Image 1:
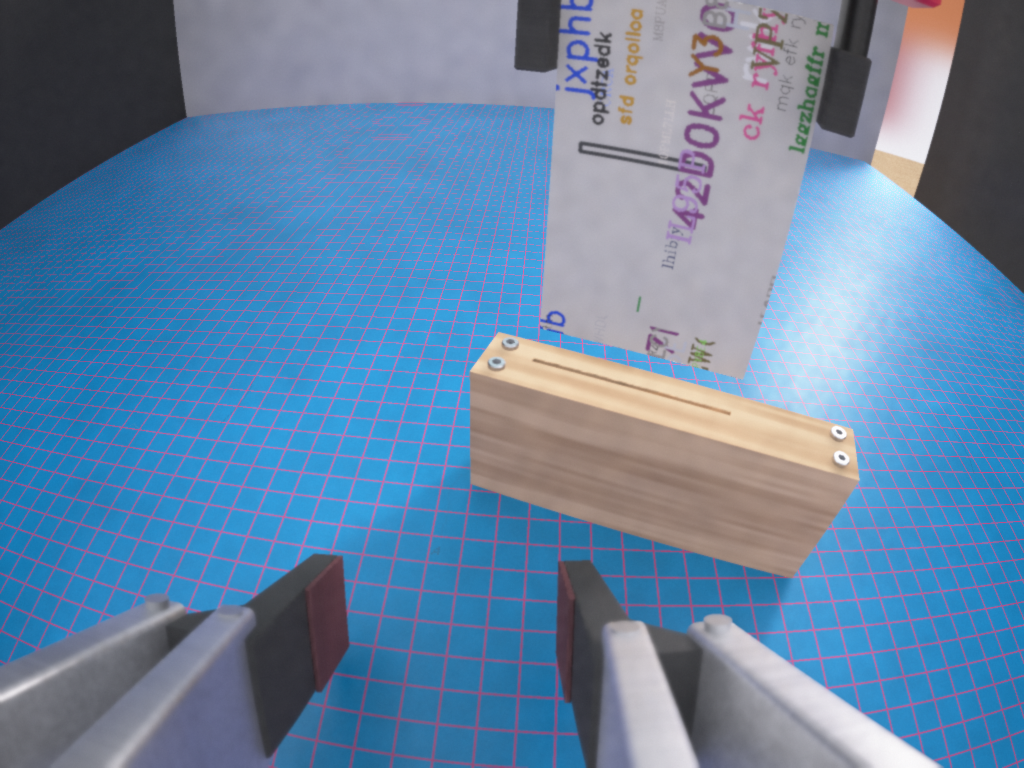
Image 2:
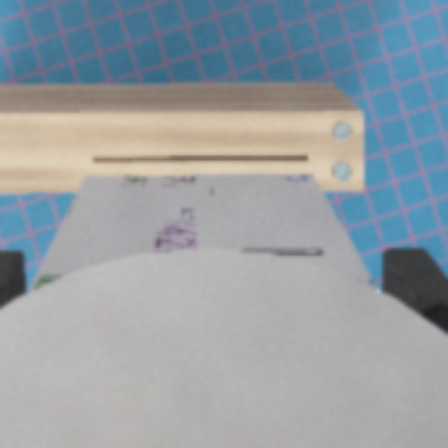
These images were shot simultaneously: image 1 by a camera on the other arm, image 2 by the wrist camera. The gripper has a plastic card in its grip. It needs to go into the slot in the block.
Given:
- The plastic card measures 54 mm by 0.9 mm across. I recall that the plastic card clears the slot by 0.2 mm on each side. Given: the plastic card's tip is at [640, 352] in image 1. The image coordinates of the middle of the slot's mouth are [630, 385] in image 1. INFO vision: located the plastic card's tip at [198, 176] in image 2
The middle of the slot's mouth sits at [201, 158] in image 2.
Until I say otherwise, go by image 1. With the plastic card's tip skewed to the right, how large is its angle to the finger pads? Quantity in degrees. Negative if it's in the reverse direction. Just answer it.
1

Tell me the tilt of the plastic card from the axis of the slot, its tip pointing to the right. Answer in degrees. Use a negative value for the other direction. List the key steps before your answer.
Tip at [640, 352]
50 mm back along its center line: [675, 161]
If it were straight, that would be at [678, 162]
The difference has a component of 3.6 px to the left
At about 4.73 px/mm, that's 3.6 / 4.73 = 0.8 mm
Its back end leans asin(0.8 / 50) = 1° that way, so its tip points to the right
Answer: 1

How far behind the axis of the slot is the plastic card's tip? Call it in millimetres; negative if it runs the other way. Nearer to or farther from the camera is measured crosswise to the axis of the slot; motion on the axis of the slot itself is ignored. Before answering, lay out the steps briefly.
Image 1: tip at [640, 352], slot at [630, 385]
Image 2: tip at [198, 176], slot at [201, 158]
Let g be the gap along the axis, d the offset away from image 1's camera, and s the offset to the right in image 1
s ≈ 0.6 mm
In image 1 it looks 8.7 mm out along the axis: 0.79 g + 0.61 d = 8.7
In image 2 it looks 4.0 mm out along the axis: 0.25 g + 0.97 d + 0.07 s = 4.0
Solving: g = 9.8 mm, d = 1.6 mm
Answer: 1.6
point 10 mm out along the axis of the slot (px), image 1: [637, 355]
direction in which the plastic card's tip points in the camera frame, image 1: [-0.04, 0.77, 0.64]
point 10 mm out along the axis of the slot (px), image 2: [200, 169]
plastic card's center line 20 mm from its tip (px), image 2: [199, 202]
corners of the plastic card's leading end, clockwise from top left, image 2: [90, 175], [306, 173], [306, 177], [90, 179]
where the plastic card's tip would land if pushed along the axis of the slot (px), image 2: [199, 165]
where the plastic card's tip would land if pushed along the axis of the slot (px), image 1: [633, 382]

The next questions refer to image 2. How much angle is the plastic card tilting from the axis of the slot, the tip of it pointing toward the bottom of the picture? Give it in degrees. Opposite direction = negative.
0
